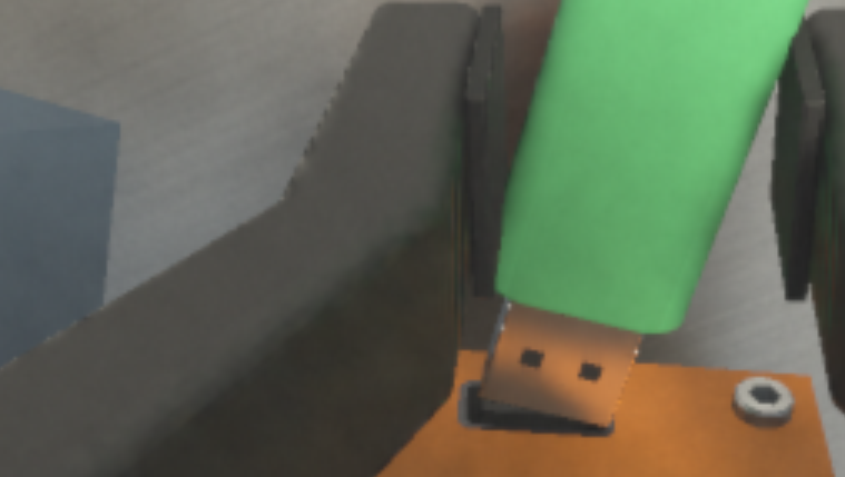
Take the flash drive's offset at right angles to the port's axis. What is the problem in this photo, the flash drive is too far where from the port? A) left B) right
B
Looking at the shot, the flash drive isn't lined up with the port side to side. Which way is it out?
Right
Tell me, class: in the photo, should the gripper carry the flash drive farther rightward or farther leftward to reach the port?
It should carry it farther leftward.
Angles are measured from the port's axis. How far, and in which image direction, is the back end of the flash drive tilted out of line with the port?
9° to the right
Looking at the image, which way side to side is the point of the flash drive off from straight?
Left
